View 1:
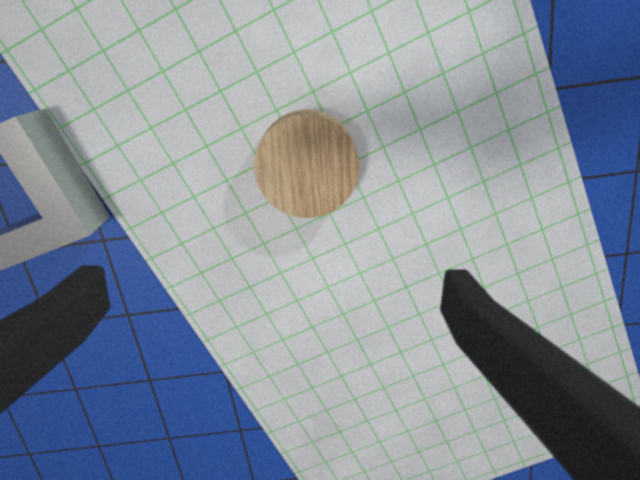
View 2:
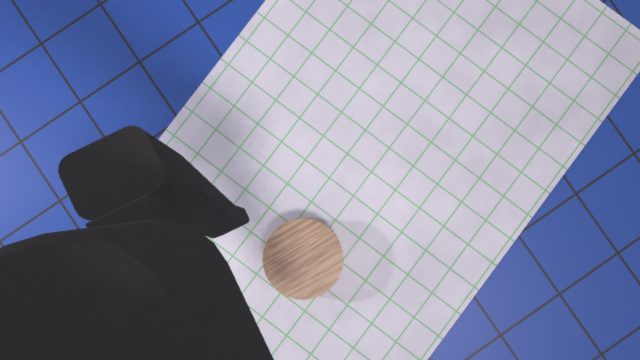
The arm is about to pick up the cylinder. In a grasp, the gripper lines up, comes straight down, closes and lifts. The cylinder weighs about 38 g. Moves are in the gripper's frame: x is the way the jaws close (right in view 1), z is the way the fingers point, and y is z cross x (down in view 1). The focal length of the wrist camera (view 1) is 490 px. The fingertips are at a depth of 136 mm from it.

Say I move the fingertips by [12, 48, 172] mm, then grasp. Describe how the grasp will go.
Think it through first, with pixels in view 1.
Open fingertips: [242, 225] and [387, 227]
Their height above the table: 5 mm
Way in: clear.
Between the pads: nothing. They close 5 mm to the side of it.
Answer: The fingers miss it, and close on air.

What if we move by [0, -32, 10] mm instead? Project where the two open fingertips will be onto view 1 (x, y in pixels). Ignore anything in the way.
[103, 167] and [446, 172]

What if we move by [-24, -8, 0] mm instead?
[12, 261] and [356, 265]

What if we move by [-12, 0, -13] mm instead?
[41, 311] and [407, 315]

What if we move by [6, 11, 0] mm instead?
[133, 321] and [457, 324]

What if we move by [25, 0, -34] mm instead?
[162, 366] and [593, 369]

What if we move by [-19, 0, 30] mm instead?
[86, 244] and [365, 248]

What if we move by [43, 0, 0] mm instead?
[261, 290] and [592, 293]

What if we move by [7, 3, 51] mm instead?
[180, 231] and [427, 233]
